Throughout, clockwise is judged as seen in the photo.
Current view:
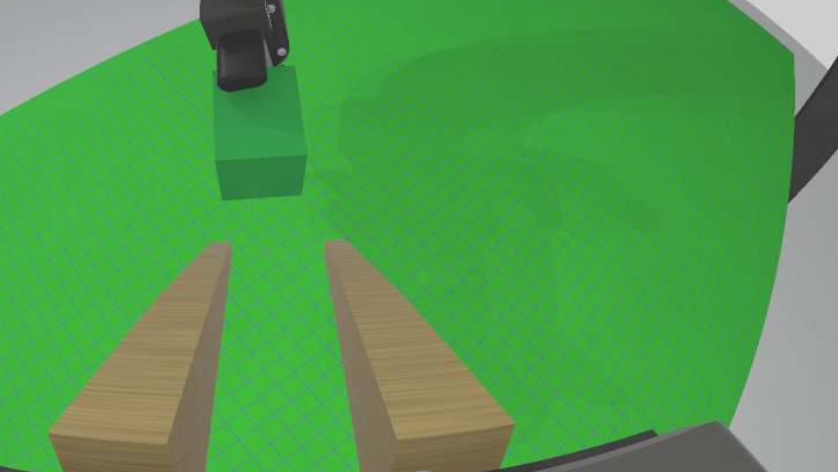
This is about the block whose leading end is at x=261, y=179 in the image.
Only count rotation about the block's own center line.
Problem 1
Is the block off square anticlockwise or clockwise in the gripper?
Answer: clockwise
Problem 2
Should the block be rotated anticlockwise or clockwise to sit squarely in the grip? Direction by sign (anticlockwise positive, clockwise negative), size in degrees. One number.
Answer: 11
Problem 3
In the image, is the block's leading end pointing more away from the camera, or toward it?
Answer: toward
